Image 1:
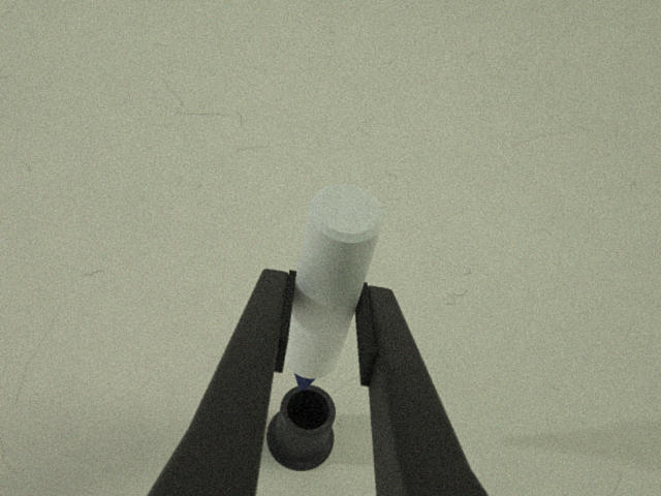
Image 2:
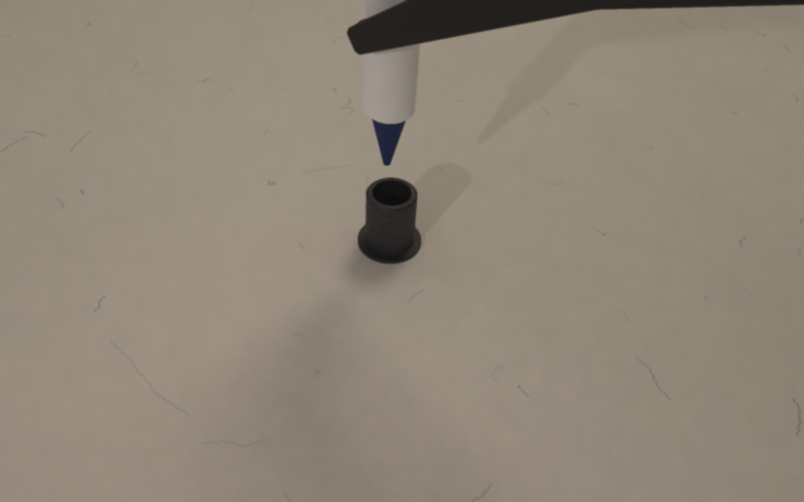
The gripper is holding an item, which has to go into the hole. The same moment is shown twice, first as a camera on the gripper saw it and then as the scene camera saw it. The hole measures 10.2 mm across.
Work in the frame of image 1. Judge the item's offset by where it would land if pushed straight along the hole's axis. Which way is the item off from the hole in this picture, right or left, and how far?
Left, 2.7 mm
